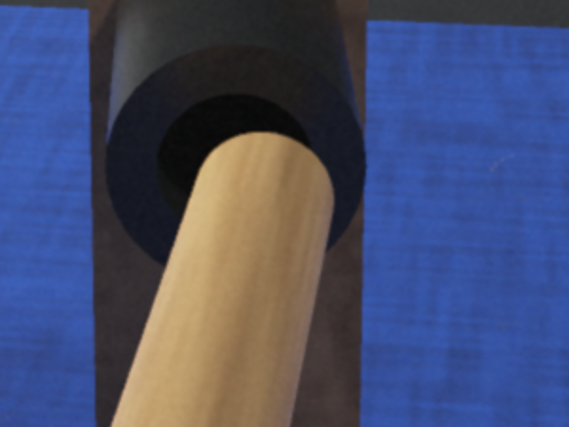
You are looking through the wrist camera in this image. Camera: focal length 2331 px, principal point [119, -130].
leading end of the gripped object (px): [264, 197]
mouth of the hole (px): [235, 167]
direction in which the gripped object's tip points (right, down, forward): [0.17, -0.27, 0.95]
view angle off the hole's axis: 23.4 deg
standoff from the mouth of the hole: 10.8 mm
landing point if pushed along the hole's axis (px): [259, 141]
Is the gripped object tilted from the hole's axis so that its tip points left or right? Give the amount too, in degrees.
8.2 deg right
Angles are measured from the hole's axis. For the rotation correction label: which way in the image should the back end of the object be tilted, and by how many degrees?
Right, 8.2°
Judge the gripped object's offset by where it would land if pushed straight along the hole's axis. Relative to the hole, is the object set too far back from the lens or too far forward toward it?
Too far forward toward the lens, 2.1 mm.
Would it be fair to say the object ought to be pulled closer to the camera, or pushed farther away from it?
pushed
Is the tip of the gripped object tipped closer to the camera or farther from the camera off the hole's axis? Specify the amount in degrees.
1.0 deg farther
